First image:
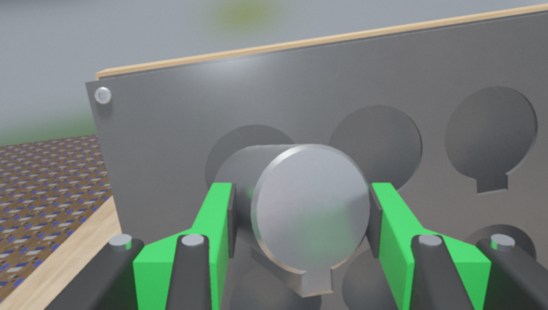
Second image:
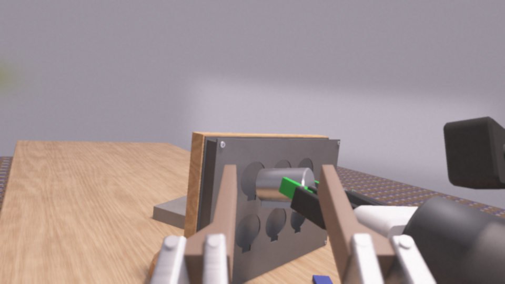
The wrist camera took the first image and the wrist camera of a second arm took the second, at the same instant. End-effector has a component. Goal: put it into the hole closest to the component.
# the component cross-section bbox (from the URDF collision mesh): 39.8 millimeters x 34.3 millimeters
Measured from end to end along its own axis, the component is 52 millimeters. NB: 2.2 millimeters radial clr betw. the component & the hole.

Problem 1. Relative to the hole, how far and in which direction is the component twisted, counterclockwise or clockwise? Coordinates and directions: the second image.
It's twisted 8° clockwise.
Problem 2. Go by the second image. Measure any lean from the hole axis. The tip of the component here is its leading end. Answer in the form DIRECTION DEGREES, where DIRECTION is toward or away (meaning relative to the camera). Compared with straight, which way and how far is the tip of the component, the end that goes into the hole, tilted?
toward 11
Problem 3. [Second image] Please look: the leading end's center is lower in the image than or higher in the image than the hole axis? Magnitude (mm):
lower, 3.0 mm
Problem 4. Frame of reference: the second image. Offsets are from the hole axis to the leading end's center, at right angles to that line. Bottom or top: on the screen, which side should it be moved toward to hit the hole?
top
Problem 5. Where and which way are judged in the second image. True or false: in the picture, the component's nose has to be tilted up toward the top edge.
True
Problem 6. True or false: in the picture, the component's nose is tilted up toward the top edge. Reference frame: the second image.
False
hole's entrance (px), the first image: [255, 173]
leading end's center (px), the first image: [258, 192]
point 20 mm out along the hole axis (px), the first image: [258, 190]
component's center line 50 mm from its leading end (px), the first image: [312, 209]
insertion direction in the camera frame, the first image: [-0.10, -0.26, 0.96]
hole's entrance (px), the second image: [253, 179]
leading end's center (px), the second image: [262, 184]
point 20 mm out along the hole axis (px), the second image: [267, 183]
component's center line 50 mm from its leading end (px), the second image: [308, 185]
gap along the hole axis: 13.7 mm
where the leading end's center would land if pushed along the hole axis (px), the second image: [253, 181]
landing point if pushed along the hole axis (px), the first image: [256, 181]
